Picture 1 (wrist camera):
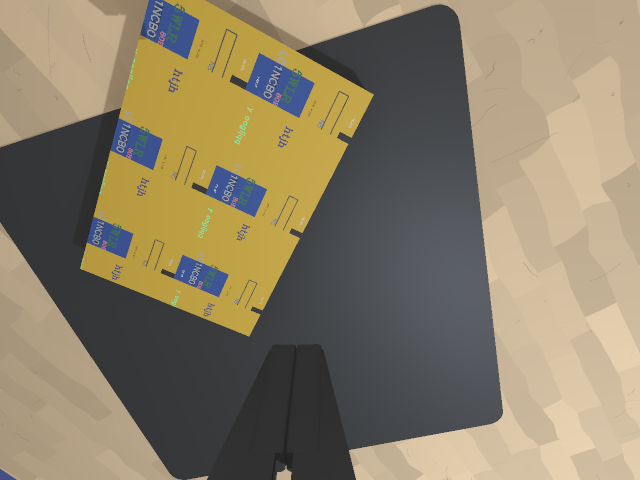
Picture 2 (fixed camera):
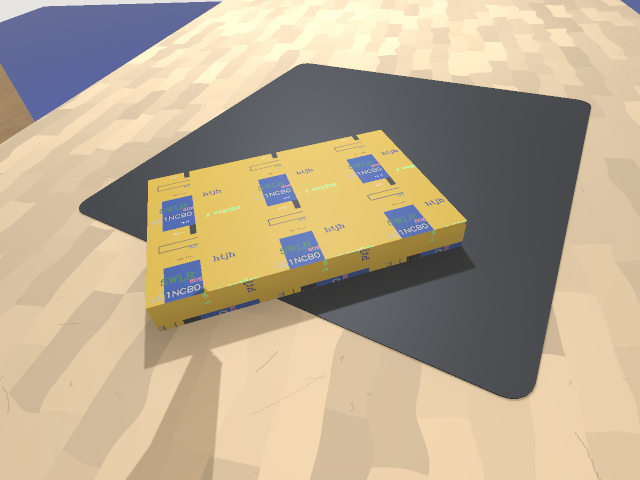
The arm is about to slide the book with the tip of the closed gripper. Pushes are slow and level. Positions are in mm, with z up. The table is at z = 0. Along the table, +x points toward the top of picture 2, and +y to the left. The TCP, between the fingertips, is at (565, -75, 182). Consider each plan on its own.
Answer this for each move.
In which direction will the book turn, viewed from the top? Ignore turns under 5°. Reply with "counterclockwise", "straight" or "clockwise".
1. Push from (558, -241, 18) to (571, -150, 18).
counterclockwise
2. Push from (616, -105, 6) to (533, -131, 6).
clockwise
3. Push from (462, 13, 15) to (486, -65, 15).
straight
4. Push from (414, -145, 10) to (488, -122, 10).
straight
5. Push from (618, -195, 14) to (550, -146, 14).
clockwise
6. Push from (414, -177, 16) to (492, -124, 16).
straight
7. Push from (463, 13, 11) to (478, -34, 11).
straight
